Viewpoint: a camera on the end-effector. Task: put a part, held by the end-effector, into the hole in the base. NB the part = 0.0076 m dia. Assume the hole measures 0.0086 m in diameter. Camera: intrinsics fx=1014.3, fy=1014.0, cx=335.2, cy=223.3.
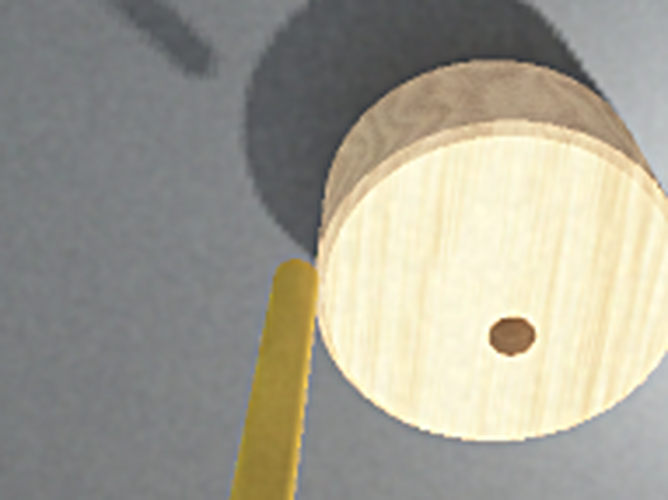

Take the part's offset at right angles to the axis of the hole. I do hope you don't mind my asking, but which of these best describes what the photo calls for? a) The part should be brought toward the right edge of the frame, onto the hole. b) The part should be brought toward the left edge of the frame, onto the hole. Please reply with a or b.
a

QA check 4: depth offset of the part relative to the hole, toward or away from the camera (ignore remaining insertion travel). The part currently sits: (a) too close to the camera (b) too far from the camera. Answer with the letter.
a

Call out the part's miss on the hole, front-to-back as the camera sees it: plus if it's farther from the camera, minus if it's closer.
-19 mm
